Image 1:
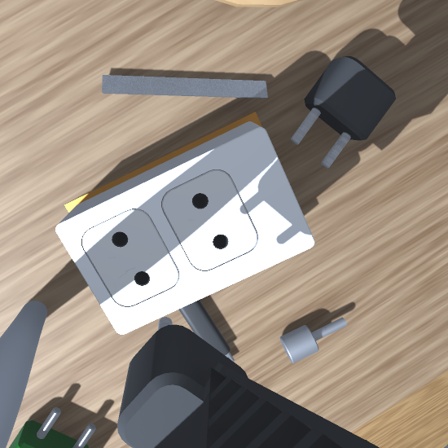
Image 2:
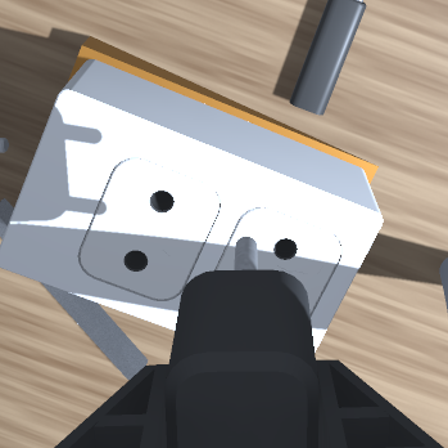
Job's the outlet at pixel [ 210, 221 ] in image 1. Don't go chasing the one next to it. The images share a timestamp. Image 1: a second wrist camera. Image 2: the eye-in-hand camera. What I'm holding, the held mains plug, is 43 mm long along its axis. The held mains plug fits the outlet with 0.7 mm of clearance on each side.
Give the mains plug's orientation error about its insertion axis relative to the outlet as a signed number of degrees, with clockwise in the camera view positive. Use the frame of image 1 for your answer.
-24°
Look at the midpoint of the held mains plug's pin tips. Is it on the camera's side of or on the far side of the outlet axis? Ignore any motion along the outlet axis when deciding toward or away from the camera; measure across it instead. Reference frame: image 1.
Far side
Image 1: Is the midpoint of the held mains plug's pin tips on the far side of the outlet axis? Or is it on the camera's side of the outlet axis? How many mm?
26.0 mm to the far side
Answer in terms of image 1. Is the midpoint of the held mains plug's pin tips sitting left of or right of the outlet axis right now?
Left
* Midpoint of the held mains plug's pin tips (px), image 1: (188, 339)
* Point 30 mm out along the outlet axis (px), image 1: (214, 247)
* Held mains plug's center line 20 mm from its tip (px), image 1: (189, 376)
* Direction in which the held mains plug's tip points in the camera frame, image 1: [-0.06, -0.24, 0.97]
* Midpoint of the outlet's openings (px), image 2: (148, 231)
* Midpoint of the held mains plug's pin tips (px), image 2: (246, 286)
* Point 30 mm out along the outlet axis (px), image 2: (131, 296)
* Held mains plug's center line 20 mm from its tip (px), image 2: (245, 349)
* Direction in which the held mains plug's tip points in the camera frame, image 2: [-0.01, -0.26, 0.97]
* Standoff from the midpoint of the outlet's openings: 42.8 mm
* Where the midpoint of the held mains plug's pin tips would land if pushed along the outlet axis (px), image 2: (246, 195)
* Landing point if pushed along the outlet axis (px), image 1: (188, 283)
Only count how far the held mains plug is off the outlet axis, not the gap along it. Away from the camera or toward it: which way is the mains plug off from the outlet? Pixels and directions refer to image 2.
toward
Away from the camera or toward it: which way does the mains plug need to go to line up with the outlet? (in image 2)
away
